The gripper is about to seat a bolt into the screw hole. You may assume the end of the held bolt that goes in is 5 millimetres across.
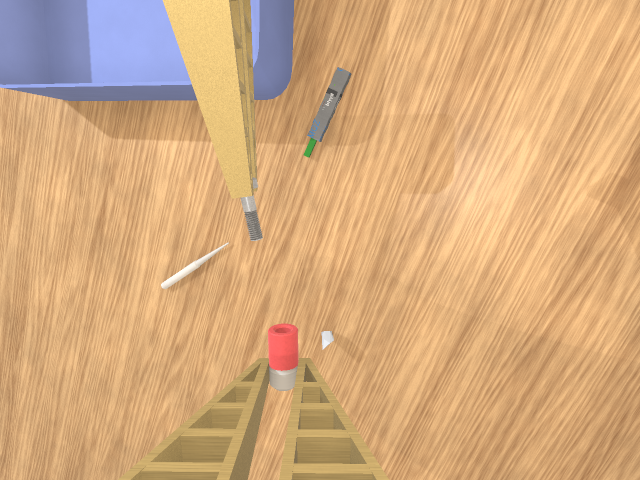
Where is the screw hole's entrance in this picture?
[282, 329]
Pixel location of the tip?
[256, 239]
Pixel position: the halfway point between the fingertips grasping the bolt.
[245, 194]
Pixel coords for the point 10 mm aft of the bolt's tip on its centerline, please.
[250, 213]
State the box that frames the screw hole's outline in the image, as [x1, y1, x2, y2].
[274, 325, 290, 332]
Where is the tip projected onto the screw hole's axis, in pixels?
[280, 239]
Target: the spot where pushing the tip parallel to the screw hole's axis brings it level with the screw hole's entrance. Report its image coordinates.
[260, 327]
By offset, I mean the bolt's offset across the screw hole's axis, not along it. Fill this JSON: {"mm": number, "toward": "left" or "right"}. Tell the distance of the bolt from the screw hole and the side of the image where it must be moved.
{"mm": 9, "toward": "right"}
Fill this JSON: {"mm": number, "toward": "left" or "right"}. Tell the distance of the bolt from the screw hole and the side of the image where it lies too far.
{"mm": 9, "toward": "left"}
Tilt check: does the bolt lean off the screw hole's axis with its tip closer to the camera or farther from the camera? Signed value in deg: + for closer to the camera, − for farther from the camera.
-3.5
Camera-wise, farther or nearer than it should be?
Farther
